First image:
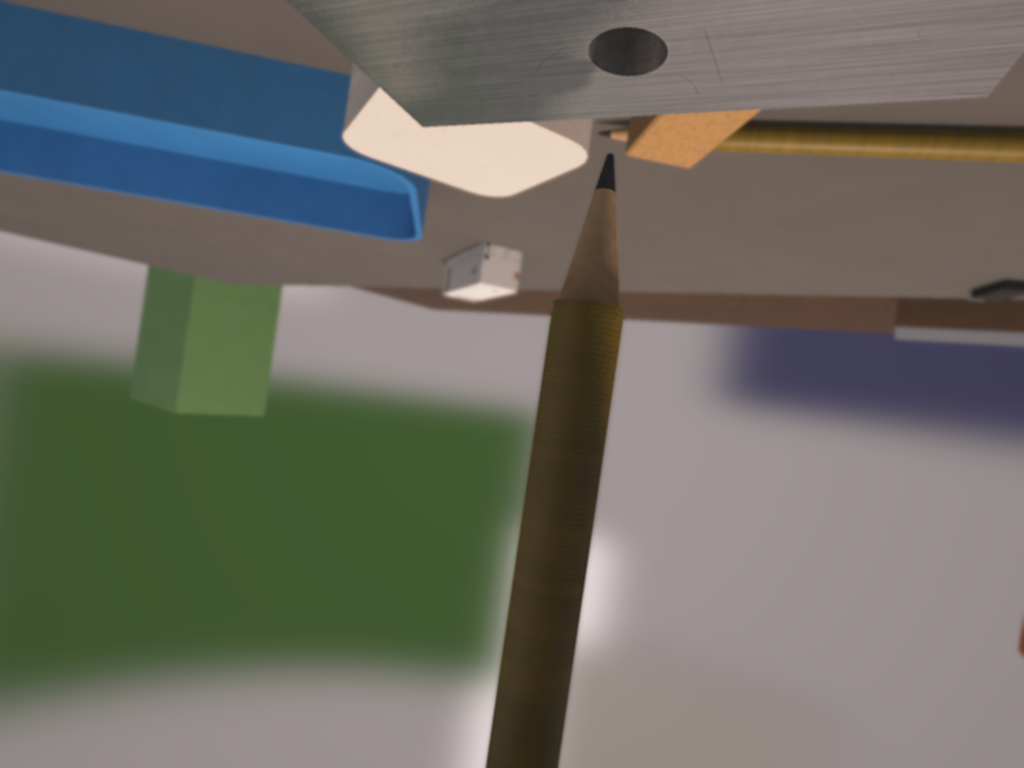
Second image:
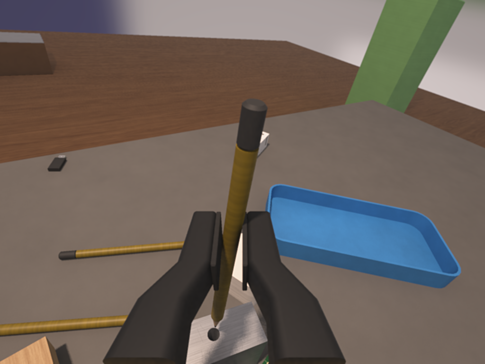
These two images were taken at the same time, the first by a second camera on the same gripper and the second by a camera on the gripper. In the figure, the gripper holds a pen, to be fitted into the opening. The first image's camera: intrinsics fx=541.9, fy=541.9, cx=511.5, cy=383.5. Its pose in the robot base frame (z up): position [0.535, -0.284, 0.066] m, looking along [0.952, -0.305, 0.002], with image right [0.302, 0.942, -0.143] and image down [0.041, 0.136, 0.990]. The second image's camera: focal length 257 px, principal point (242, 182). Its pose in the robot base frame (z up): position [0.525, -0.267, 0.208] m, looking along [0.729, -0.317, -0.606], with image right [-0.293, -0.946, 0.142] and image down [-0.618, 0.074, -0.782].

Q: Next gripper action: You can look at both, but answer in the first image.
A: It's lined up and straight, so slide it straight in.
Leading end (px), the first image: (610, 154)
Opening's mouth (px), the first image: (627, 53)
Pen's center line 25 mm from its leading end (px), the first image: (574, 400)
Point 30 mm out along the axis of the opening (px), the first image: (584, 348)
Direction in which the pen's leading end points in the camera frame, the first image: [0.14, -0.99, 0.00]
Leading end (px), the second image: (215, 326)
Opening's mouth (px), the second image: (213, 334)
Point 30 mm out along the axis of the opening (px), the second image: (217, 311)
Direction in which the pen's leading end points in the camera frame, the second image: [-0.14, 0.78, 0.61]
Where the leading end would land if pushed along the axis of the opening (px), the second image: (213, 334)
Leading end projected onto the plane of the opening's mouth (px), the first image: (625, 53)
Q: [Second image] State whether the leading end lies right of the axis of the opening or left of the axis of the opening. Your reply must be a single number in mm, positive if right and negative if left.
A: 0.2
